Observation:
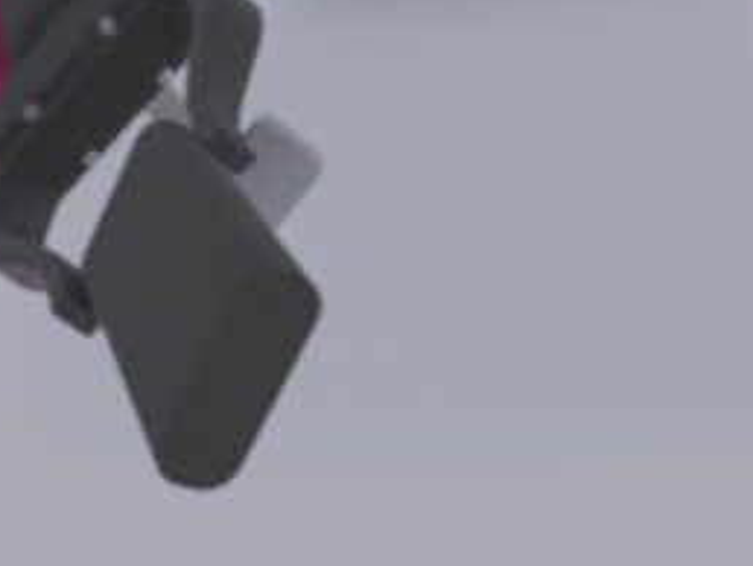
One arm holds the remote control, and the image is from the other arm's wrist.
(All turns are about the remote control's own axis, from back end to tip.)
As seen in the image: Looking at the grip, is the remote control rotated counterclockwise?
yes
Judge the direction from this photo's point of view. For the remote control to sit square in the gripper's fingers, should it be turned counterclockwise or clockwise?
clockwise
